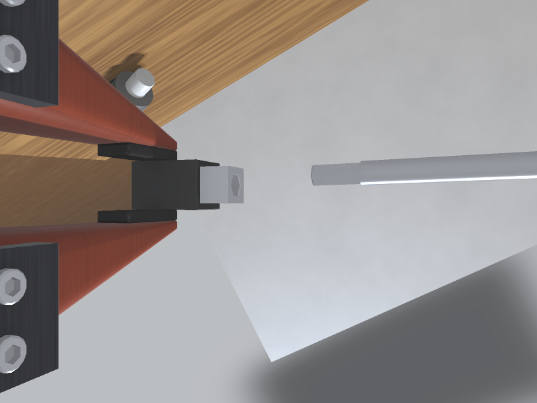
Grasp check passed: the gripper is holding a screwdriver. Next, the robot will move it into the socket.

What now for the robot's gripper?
Tilt the screwdriver's back end 3° away from the camera, pivoting on its tip. Twist it 5° clockwise, as seen from its back end. Move the screwdriver 2 mm down in the image and 3 mm away from the camera. Then push it straight in.
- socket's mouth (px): (236, 185)
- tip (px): (313, 175)
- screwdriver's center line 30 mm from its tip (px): (470, 168)
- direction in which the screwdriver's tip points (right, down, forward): [-0.93, 0.02, 0.37]
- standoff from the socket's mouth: 19 mm
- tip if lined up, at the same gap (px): (316, 184)
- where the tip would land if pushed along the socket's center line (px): (231, 176)
